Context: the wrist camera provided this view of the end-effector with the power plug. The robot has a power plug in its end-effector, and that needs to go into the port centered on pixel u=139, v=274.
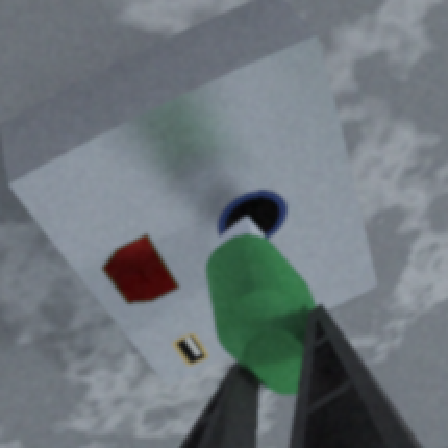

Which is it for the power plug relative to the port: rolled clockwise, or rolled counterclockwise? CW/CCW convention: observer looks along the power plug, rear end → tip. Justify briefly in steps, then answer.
Across its tip, its midline runs from (232, 276) to (273, 246)
Matched to the port, that would run from (228, 271) to (276, 251)
So it's rolled about 16° counterclockwise
Answer: counterclockwise

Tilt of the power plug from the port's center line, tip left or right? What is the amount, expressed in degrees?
right, 7°

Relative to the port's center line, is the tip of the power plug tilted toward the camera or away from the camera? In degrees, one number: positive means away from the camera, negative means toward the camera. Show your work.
If it were straight, the power plug would be seen about 50° from end-on
It's seen about 30° from end-on
Its rear end leans 50 - 30 = 20° toward the camera, so its tip points away from the camera
Answer: 20

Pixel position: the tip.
(252, 261)

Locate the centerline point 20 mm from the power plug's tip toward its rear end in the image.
(266, 307)

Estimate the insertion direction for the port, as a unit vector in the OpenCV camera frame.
[-0.34, -0.76, 0.56]

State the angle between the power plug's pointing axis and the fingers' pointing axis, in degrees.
20°

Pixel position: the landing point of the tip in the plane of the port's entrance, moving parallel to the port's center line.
(238, 233)
